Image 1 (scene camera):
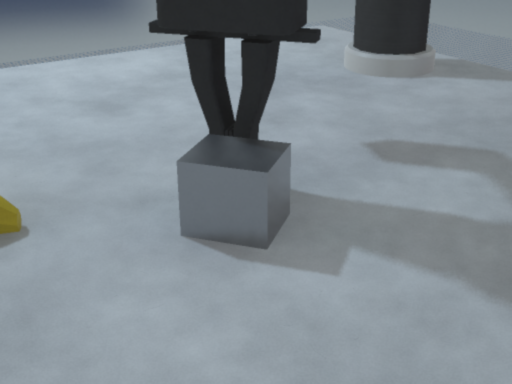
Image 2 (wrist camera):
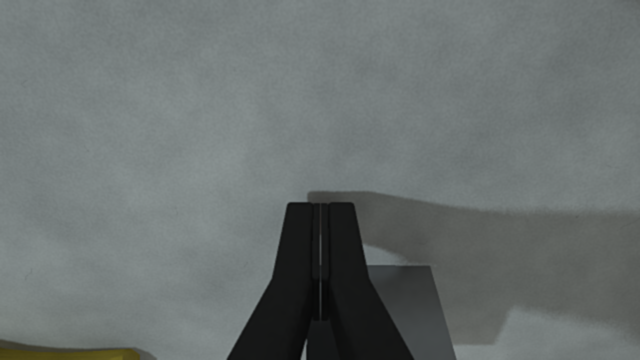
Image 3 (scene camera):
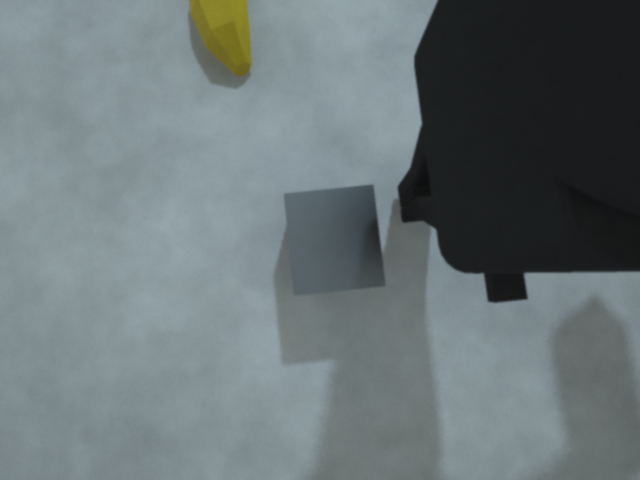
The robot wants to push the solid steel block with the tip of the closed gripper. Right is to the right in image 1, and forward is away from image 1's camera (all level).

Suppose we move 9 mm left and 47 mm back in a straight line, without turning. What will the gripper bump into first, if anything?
The solid steel block
